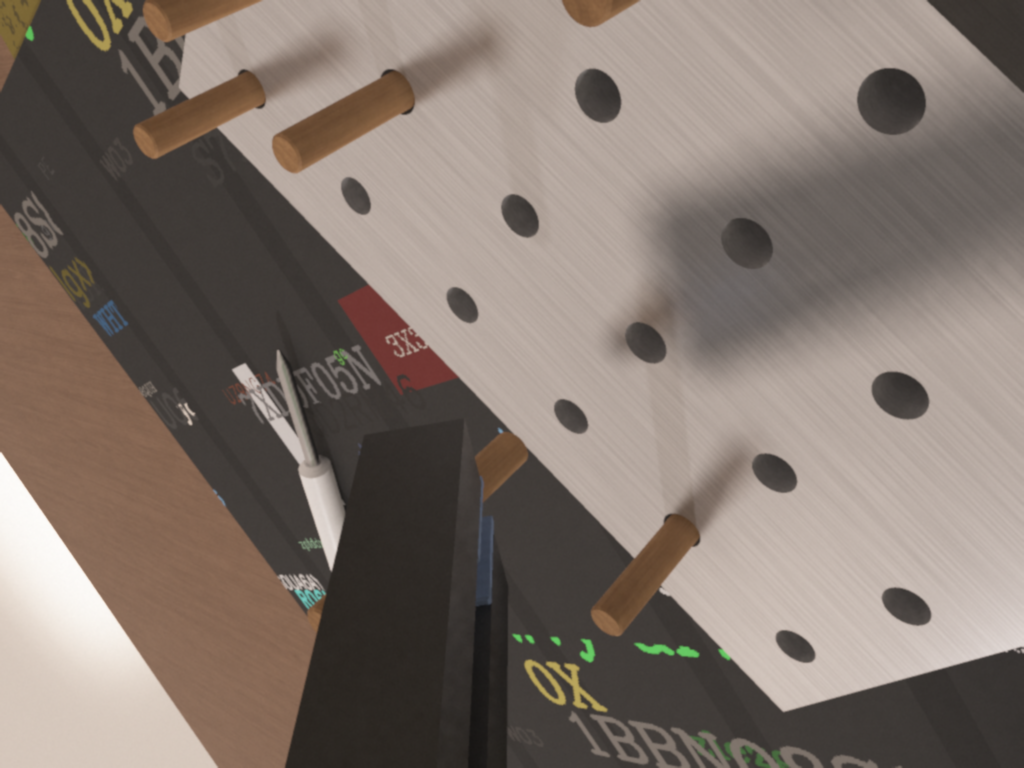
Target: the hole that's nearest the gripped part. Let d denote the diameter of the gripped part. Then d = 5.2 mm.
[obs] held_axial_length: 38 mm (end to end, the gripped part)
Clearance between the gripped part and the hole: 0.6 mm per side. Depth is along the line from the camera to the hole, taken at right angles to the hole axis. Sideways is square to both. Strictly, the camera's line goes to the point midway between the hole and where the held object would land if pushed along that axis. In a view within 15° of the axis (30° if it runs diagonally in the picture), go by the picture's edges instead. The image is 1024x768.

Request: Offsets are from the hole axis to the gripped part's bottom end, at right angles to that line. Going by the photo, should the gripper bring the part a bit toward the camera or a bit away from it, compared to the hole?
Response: A bit away from the camera, 3.4 mm.
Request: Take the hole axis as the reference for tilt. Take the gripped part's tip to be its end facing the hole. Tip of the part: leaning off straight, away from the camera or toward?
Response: Away
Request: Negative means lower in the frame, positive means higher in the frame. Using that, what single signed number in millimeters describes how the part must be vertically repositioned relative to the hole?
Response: -2.6 mm
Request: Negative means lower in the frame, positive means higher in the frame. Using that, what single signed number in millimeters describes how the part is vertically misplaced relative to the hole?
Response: +2.6 mm
